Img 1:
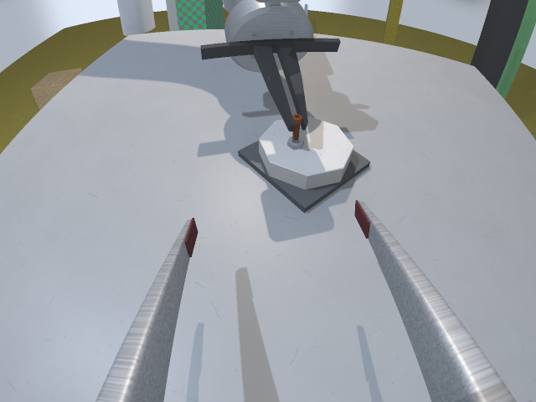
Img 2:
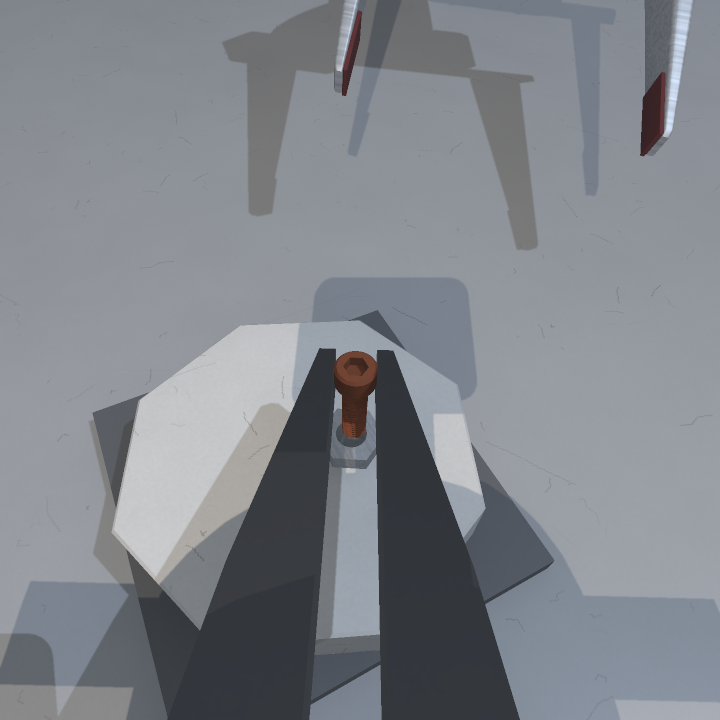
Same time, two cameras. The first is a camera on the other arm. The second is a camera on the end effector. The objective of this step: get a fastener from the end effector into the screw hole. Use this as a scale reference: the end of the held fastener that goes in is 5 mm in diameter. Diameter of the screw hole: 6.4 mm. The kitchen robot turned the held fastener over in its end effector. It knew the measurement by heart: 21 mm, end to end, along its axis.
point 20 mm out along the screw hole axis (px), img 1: (297, 120)
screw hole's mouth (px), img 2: (351, 433)
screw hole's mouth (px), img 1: (295, 140)
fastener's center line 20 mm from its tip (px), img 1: (297, 117)
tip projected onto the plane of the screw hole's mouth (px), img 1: (295, 141)
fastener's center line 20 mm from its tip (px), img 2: (355, 370)
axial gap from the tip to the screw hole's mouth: 2 mm
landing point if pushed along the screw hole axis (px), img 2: (353, 433)
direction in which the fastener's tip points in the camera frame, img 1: [-0.01, 0.65, 0.76]
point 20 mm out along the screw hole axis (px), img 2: (352, 377)
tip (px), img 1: (295, 138)
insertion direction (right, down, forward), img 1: [-0.01, 0.65, 0.76]
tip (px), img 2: (354, 428)
